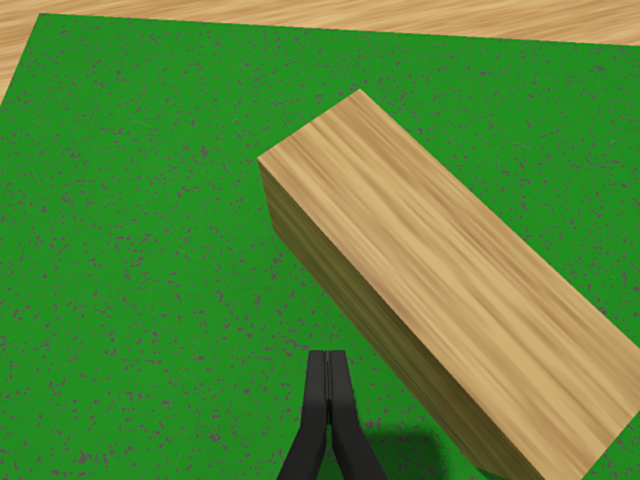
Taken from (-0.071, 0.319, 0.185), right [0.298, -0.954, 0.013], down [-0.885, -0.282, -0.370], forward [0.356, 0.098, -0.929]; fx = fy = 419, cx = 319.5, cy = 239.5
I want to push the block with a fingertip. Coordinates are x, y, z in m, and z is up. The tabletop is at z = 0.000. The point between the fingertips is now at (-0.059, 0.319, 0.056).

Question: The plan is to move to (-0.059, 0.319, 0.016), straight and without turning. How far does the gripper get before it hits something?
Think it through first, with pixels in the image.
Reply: Path of the gripper's tip: (326, 363) to (323, 373)
Height above the table: 0.056 m to 0.016 m
Nothing is in the way.
Answer: All the way
